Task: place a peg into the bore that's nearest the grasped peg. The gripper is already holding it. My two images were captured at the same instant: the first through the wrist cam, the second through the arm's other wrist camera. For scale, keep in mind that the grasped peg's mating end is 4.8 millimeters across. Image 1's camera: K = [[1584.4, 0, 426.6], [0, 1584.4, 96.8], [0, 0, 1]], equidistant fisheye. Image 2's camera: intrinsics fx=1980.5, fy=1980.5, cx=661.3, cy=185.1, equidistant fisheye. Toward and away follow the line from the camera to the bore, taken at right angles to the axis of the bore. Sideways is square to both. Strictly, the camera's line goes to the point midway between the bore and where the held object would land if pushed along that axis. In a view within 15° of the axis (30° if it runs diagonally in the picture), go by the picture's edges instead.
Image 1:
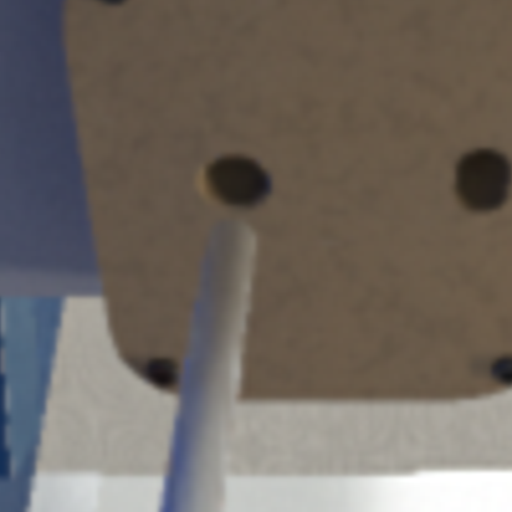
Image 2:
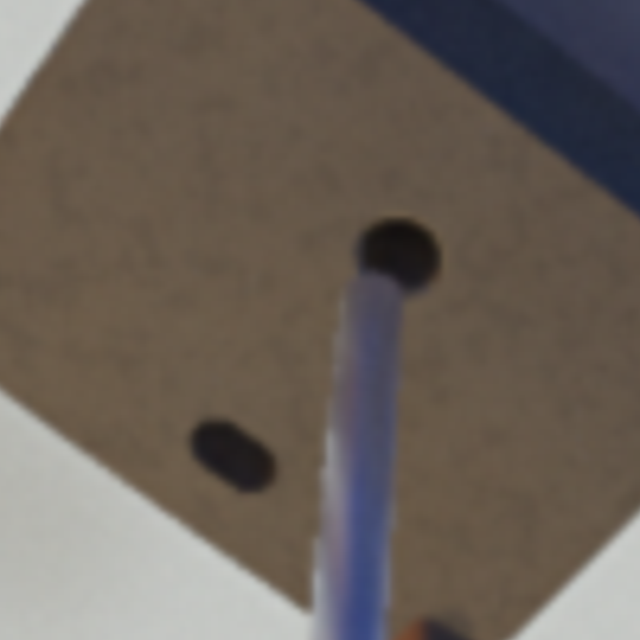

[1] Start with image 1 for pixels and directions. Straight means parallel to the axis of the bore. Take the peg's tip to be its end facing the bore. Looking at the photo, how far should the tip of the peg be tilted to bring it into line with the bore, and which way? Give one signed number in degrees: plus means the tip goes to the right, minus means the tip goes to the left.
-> -1.7°

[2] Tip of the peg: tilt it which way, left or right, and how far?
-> 1.7° to the left

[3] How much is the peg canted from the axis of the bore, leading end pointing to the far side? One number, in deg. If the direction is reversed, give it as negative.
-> 11.4

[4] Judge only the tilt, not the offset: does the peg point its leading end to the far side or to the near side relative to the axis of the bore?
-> Far side

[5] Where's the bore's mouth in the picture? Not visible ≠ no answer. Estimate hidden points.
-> (234, 183)

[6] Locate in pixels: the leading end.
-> (231, 240)

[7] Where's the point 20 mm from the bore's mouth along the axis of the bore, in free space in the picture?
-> (221, 319)

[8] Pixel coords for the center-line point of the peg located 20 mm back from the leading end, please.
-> (214, 352)

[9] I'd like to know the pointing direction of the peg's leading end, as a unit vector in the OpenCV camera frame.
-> [-0.03, -0.42, 0.91]

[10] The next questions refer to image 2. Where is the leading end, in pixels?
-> (371, 299)

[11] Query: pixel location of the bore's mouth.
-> (399, 256)

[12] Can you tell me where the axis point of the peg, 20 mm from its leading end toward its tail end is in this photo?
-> (360, 456)

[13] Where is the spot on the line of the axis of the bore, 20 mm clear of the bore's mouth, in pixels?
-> (346, 372)

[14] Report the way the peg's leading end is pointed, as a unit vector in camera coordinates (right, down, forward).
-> [-0.08, -0.50, 0.86]

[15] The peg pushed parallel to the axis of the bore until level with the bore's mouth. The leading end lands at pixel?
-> (392, 255)

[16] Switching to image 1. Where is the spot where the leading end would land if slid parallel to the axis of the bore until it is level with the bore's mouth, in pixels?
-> (236, 187)

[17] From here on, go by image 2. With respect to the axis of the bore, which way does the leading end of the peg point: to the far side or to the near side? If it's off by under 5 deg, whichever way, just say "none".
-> none
